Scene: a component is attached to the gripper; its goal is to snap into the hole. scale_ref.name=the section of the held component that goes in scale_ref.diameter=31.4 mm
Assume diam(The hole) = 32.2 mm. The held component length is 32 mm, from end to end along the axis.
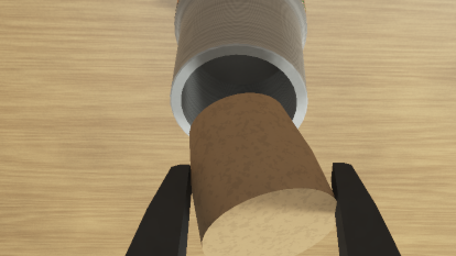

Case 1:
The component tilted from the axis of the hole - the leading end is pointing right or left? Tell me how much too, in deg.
15.4 deg left
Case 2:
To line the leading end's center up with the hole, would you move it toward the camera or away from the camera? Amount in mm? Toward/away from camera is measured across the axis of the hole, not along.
2.3 mm away
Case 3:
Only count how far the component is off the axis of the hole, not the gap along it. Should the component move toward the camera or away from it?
away
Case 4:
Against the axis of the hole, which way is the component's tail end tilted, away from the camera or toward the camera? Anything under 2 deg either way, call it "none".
Away
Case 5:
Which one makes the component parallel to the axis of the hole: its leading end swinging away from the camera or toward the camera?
Away
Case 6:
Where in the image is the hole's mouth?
(239, 104)
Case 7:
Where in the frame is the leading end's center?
(238, 128)
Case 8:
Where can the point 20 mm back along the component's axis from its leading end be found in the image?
(258, 189)
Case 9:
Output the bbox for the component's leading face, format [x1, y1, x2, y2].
[189, 93, 285, 160]
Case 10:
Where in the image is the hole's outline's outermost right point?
(296, 106)
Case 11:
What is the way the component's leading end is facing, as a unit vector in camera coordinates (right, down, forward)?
[-0.28, -0.81, 0.52]
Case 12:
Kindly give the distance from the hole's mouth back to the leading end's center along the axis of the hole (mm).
13.3
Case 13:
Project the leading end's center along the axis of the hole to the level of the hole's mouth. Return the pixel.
(239, 97)
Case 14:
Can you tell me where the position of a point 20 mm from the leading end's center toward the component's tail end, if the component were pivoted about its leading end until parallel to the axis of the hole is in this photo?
(236, 182)
